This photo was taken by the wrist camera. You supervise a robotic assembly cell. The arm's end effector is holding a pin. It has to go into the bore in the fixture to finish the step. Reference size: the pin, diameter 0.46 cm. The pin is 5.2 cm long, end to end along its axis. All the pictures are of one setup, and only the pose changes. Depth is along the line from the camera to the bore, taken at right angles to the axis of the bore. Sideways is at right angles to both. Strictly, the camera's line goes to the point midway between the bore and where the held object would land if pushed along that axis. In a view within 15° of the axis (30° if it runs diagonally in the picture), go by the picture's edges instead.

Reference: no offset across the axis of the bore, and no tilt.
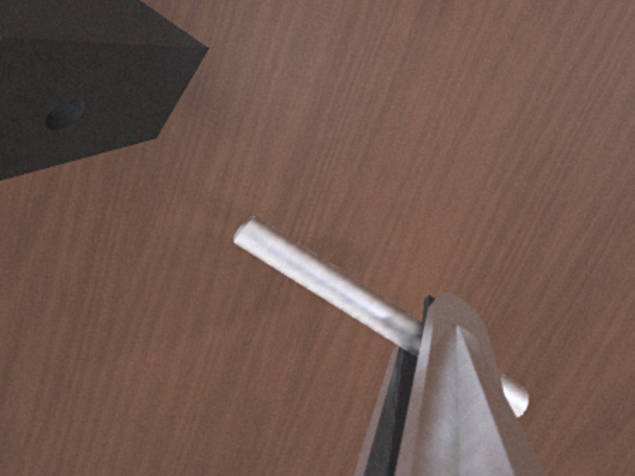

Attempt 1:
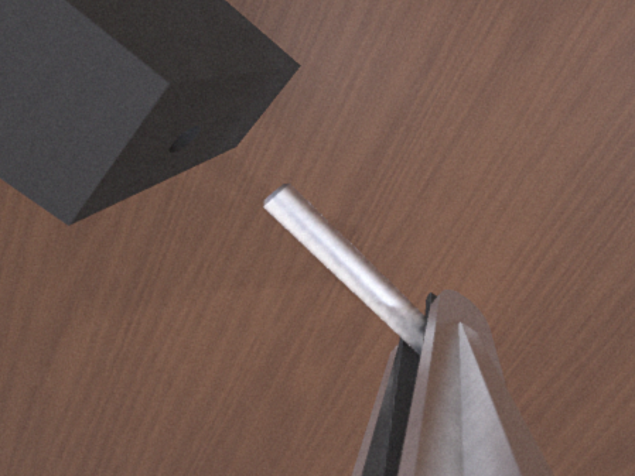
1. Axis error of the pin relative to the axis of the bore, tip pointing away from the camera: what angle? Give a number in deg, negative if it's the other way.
-4
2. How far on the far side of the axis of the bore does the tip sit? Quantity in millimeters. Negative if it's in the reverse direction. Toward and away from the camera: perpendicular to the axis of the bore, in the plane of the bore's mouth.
-1.8
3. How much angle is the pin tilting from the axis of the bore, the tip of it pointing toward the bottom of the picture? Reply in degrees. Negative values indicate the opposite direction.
-5
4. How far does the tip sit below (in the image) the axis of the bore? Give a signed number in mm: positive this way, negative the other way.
-1.6
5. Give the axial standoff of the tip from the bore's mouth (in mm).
13.5 mm

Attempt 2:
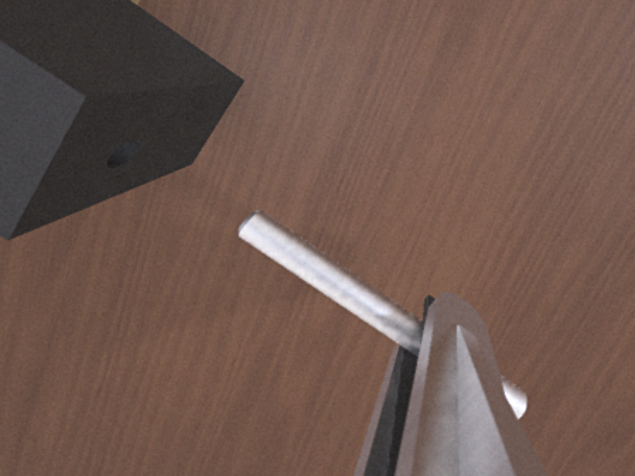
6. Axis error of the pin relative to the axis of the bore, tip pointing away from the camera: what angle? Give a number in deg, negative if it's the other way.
+1
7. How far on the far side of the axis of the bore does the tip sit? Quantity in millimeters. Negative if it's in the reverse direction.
-3.2
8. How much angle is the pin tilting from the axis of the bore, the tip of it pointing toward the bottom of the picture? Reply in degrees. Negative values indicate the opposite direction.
-1
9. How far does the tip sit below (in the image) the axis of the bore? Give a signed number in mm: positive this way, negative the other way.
-1.4
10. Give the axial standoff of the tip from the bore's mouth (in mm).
19.8 mm
